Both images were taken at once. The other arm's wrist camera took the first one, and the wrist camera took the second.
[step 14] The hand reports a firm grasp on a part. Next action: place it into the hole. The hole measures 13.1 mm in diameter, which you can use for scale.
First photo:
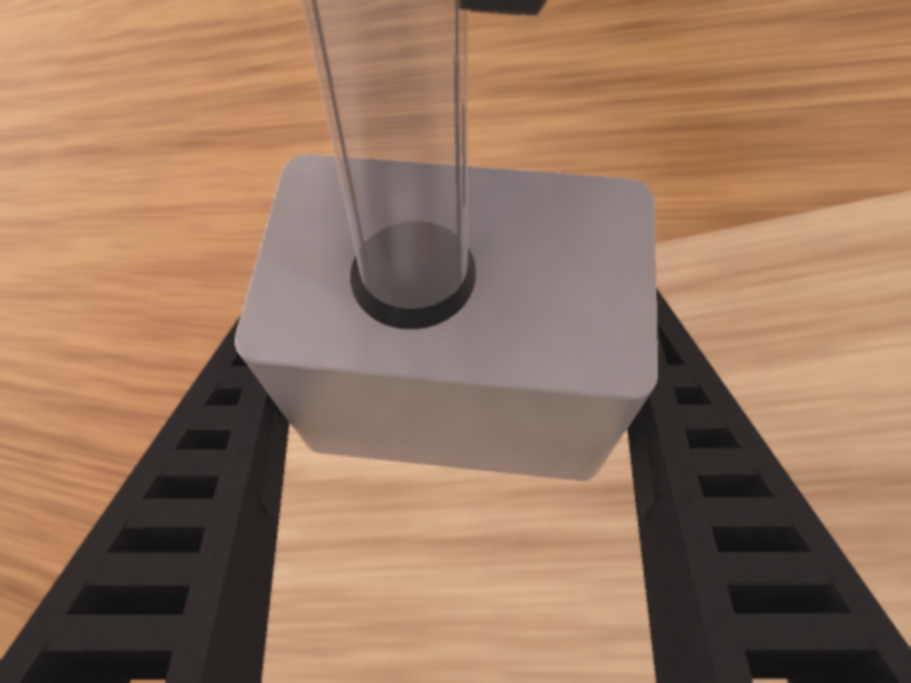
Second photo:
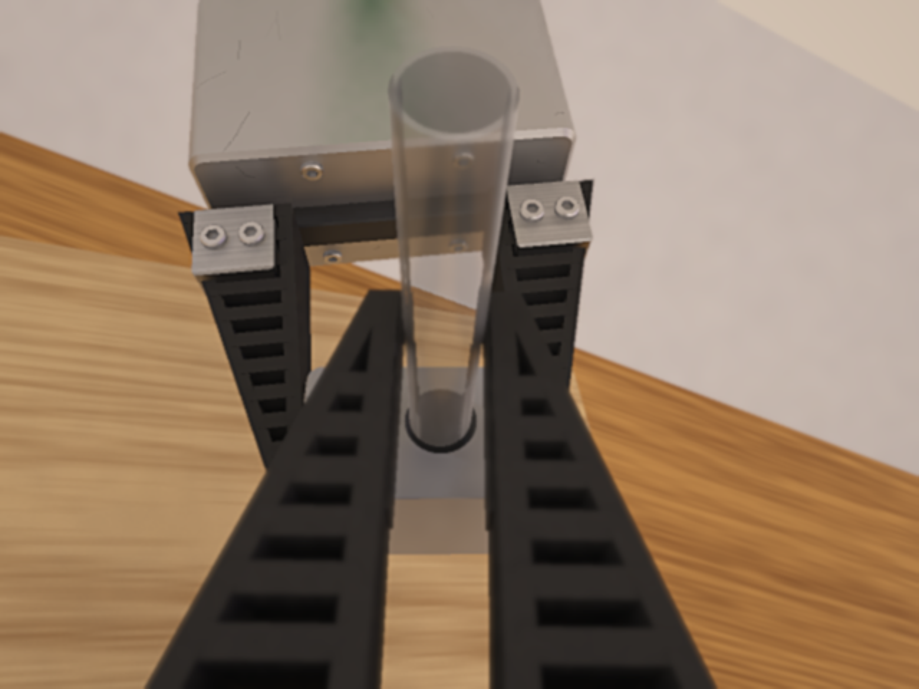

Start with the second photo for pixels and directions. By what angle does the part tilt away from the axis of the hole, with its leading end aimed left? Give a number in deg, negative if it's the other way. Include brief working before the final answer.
Leading end at (440, 417)
50 mm back along its center line: (447, 255)
If it were straight, that would be at (444, 218)
The difference has a component of 3.7 px right
At about 8.59 px/mm, that's 3.7 / 8.59 = 0.4 mm
Its tail end leans asin(0.4 / 50) = 0° that way
Final answer: 0
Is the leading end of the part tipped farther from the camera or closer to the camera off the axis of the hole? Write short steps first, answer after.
If it were straight, the part would be seen about 28° from end-on
It's seen about 22° from end-on
Its tail end leans 28 - 22 = 6° closer to the camera, so its leading end points farther from the camera
Final answer: Farther
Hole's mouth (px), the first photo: (413, 273)
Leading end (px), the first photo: (413, 264)
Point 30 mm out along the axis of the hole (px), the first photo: (377, 26)
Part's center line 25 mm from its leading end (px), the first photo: (390, 42)
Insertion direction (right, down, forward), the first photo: [0.02, 0.44, 0.90]
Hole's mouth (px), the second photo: (440, 420)
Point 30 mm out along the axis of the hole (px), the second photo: (442, 323)
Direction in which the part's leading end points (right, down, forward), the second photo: [-0.04, 0.46, 0.88]
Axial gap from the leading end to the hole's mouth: 1.5 mm
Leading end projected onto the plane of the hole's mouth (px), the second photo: (440, 421)
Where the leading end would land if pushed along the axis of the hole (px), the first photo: (414, 272)
